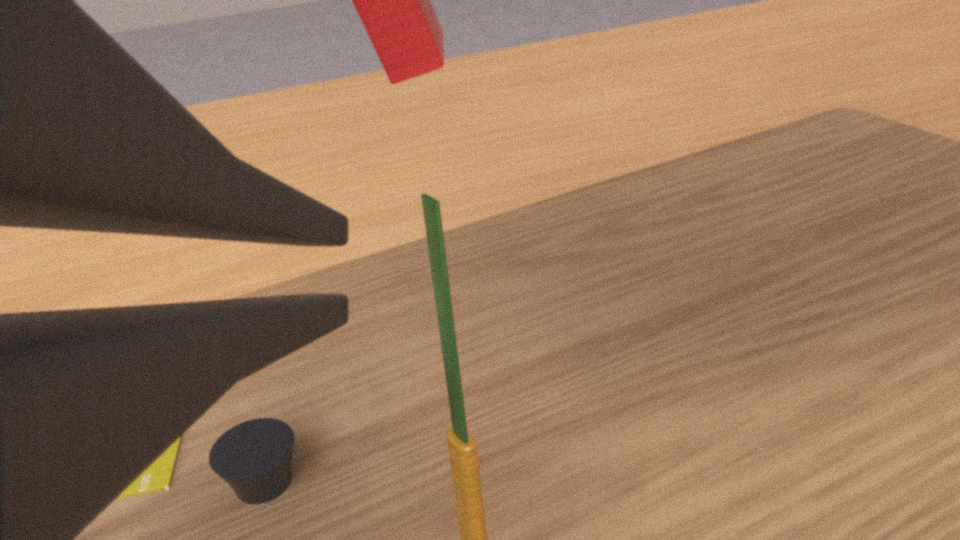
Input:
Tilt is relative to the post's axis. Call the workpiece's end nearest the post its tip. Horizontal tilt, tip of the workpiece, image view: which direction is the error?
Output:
Right
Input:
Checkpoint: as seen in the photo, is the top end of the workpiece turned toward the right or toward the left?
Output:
left
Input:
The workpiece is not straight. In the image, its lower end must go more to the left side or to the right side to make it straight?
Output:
left
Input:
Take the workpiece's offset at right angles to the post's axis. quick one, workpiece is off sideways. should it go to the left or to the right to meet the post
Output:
to the left
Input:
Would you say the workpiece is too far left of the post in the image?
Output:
No
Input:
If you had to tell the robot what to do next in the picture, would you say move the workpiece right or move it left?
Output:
I'd say move it left.
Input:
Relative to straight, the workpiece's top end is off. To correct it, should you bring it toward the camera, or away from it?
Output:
away
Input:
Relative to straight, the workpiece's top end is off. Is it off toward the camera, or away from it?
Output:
toward
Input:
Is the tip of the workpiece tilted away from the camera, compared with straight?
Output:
Yes
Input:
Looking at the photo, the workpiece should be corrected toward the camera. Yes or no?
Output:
Yes
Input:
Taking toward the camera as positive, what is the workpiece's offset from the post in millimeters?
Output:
-4.0 mm
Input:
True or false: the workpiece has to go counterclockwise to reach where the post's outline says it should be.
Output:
True.
